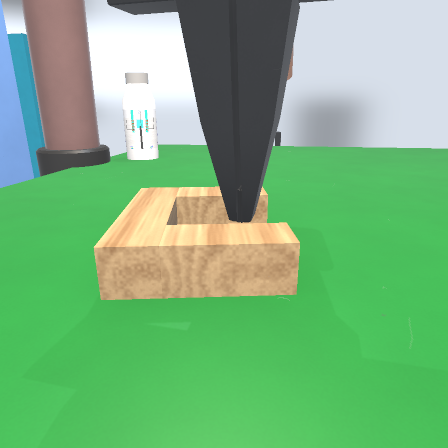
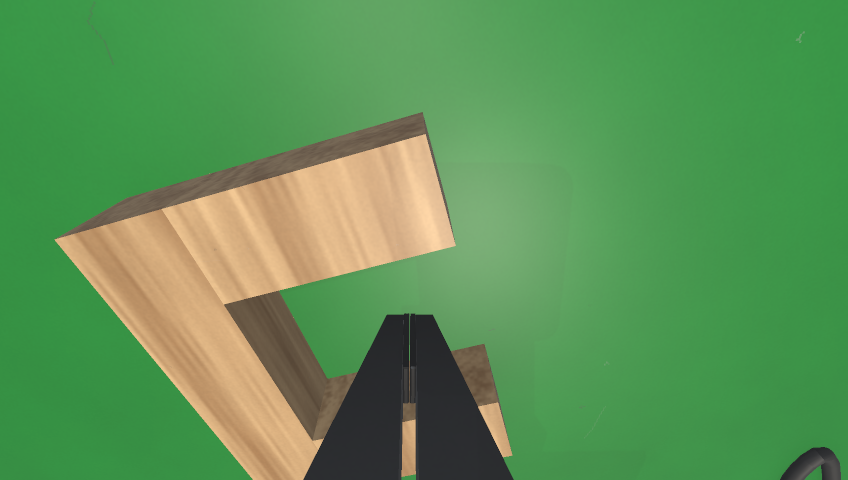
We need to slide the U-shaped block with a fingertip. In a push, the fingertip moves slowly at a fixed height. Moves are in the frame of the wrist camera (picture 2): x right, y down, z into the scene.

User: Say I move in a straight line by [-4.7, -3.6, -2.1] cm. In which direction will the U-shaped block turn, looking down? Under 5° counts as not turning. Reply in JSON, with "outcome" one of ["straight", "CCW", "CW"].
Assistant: {"outcome": "CCW"}

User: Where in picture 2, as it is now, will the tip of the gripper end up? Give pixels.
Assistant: [172, 174]

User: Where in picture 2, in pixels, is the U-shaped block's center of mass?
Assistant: [313, 342]

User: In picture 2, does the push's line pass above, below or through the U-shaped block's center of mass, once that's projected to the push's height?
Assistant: Above it
